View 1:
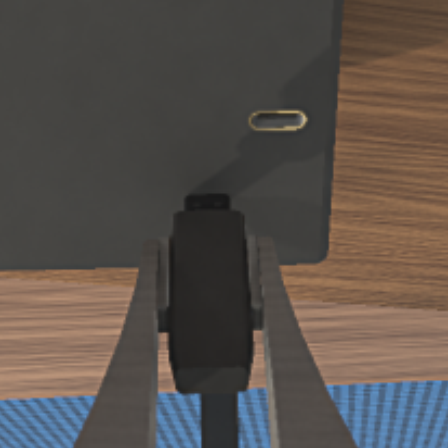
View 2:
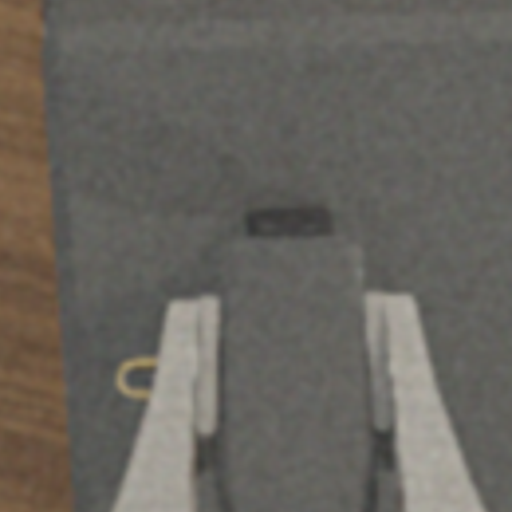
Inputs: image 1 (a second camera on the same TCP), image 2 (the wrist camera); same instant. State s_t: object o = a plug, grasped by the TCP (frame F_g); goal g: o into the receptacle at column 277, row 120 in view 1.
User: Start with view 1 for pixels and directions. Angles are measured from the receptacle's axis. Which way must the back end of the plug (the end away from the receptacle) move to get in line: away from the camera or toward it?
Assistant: Away from the camera

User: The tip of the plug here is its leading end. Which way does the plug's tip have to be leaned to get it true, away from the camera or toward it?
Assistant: Toward

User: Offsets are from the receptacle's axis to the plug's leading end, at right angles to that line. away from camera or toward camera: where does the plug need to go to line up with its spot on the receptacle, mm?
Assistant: toward camera, 17 mm

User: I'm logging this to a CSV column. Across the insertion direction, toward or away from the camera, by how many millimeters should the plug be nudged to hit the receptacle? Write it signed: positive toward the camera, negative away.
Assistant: 17

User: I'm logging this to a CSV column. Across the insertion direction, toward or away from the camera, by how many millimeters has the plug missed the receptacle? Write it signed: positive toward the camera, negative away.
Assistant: -17

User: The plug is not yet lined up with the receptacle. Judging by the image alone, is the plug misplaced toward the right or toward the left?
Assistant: Toward the left
